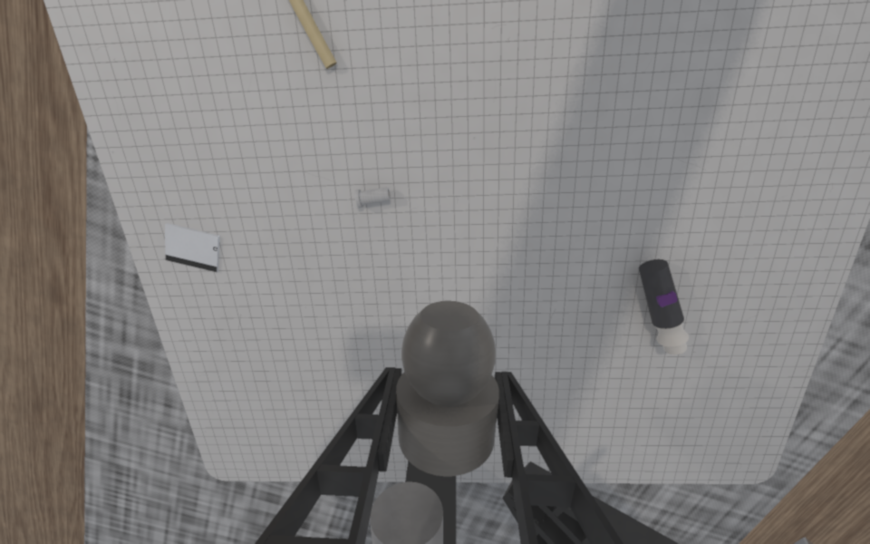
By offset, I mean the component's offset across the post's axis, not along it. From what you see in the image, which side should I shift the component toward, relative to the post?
The left

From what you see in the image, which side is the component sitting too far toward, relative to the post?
The right

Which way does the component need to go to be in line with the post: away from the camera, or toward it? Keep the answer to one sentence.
It needs to go toward the camera.

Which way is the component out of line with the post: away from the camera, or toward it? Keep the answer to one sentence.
It is out of line away from the camera.

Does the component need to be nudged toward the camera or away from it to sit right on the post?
Toward it

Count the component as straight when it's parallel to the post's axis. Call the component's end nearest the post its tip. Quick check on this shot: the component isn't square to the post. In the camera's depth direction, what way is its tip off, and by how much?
Away from the camera, 3°

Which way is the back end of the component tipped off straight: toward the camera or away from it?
The back end is tipped toward the camera.

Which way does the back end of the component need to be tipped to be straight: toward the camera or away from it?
The back end needs to be tipped away from the camera.
